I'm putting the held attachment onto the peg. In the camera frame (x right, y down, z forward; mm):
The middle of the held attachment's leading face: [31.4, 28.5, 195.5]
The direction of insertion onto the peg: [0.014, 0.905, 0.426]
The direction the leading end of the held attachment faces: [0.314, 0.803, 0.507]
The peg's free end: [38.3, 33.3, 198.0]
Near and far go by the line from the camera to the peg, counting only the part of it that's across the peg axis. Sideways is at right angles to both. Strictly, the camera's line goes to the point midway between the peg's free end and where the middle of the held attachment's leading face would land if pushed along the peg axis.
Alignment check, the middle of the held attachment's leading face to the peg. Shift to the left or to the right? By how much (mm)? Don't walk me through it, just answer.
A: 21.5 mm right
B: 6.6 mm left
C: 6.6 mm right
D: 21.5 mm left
C
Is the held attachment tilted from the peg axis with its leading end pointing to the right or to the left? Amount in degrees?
Right, 16°
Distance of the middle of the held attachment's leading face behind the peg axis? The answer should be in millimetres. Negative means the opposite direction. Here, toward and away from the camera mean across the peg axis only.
-1.5
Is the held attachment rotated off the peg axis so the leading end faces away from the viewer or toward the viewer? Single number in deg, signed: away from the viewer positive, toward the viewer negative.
+10
